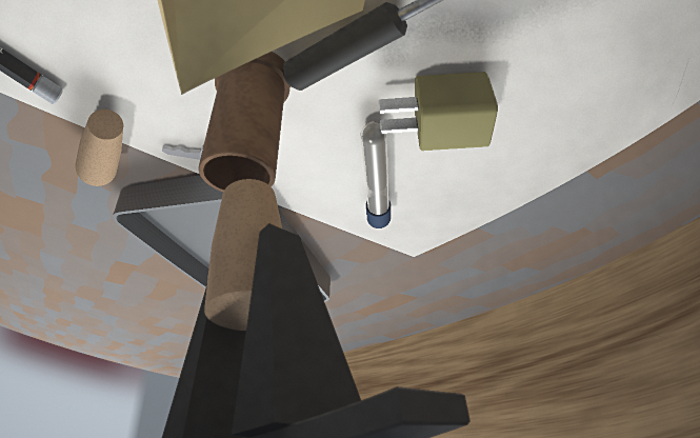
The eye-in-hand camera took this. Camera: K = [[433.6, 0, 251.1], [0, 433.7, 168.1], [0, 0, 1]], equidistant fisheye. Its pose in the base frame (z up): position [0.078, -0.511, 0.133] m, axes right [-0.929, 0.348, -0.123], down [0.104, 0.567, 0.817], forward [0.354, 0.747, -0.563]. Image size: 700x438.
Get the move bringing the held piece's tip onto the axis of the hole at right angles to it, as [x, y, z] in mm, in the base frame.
[5.3, -1.5, 0.0]
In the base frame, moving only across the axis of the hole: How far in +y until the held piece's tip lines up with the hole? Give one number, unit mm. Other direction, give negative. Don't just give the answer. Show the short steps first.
Move right ≈ -5.4 mm, along [-0.90, 0.44, 0.00]
Move away from the camera ≈ 1.0 mm, along [0.44, 0.90, 0.00]
y: -5.4 × 0.44 + 1.0 × 0.9 = -1.5 mm
Answer: -1.5
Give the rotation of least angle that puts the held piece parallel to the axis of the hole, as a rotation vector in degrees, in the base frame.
[-8, 11, 0]
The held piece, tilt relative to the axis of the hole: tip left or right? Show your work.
Tip at (249, 197)
30 mm back along its center line: (248, 273)
If it were straight, that would be at (236, 282)
The difference has a component of 10.1 px right
At about 3.37 px/mm, that's 10.1 / 3.37 = 3.0 mm
Its back end leans asin(3.0 / 30) = 6° that way, so its tip points left
Answer: left
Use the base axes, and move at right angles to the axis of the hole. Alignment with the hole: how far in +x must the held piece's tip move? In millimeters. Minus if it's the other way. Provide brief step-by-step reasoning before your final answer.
Move right ≈ -5.4 mm, along [-0.90, 0.44, 0.00]
Move away from the camera ≈ 1.0 mm, along [0.44, 0.90, 0.00]
x: -5.4 × -0.9 + 1.0 × 0.44 = 5.3 mm
Answer: 5.3
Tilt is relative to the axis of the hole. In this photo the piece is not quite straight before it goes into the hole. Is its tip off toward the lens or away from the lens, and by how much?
Away from the lens, 12°
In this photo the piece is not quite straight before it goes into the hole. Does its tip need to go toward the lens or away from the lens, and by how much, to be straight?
Toward the lens, 12°
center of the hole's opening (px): (236, 175)
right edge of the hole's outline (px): (269, 181)
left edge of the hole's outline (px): (203, 170)
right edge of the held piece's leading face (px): (275, 199)
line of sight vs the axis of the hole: 57 degrees
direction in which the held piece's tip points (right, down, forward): [0.00, -0.69, 0.72]
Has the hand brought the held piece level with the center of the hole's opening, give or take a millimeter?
no
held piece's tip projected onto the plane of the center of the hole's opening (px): (252, 176)
